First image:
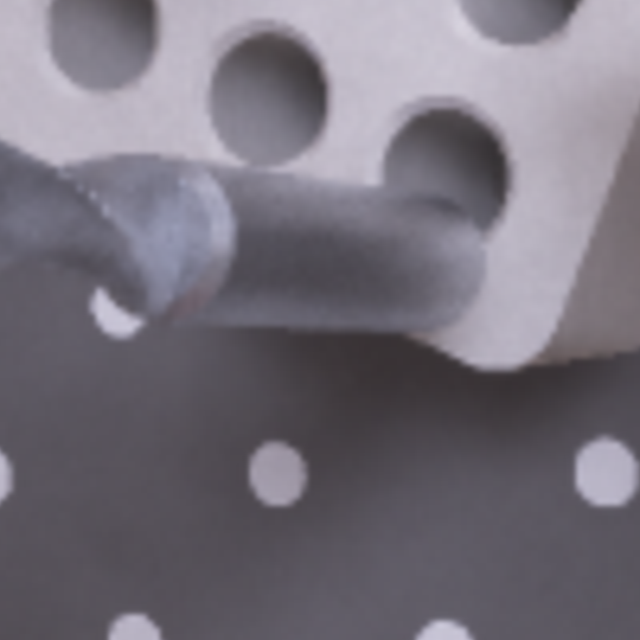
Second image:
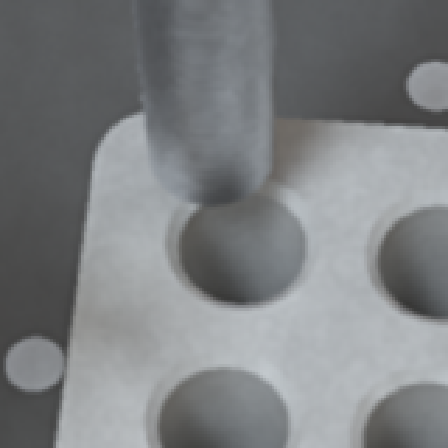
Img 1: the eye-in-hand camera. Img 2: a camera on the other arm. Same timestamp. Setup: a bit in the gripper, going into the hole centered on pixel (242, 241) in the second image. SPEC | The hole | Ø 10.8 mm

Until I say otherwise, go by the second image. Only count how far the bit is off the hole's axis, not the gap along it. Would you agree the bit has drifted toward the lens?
No
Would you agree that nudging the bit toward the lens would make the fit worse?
No
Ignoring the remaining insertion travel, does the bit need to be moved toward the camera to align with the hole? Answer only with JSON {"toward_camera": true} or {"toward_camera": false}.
{"toward_camera": true}
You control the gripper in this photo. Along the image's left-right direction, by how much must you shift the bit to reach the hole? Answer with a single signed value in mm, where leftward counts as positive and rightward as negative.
-2.3 mm
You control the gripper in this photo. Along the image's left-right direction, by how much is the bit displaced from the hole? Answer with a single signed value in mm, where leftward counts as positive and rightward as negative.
+2.3 mm
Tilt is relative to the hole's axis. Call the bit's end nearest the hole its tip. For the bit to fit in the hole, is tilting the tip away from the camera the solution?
No
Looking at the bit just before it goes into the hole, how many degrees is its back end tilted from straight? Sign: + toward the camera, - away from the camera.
+3°
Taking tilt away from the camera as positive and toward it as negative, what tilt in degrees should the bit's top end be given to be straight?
+3°
